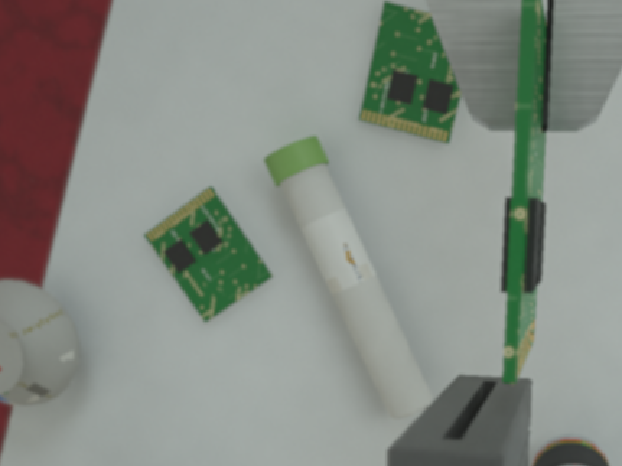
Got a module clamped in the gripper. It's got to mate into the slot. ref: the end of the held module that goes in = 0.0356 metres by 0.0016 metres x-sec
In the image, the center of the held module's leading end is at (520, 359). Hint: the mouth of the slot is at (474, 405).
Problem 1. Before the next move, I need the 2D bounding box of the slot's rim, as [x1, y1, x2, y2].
[441, 380, 498, 440]

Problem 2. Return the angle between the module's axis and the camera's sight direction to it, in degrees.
81

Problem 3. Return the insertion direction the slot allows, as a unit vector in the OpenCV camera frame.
[-0.03, 0.99, 0.16]

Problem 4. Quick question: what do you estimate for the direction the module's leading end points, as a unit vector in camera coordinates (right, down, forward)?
[-0.04, 0.98, 0.19]

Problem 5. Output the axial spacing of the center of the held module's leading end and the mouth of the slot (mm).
4.6

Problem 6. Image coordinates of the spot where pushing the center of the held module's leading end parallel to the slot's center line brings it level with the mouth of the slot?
(519, 392)

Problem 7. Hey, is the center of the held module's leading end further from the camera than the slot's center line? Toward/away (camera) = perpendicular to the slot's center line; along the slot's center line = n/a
Yes

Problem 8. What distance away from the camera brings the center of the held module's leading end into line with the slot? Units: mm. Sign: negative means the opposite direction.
-9.5

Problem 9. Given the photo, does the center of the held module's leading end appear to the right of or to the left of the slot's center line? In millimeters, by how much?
5.7 mm right

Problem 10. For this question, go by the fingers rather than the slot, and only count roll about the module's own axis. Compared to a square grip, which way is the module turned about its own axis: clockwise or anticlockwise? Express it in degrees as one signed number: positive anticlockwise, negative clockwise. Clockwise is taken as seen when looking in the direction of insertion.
-3

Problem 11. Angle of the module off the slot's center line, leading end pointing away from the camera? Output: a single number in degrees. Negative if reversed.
1

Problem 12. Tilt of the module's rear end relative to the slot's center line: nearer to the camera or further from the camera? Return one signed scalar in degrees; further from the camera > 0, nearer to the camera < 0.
-1

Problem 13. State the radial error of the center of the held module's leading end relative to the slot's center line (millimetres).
11.1
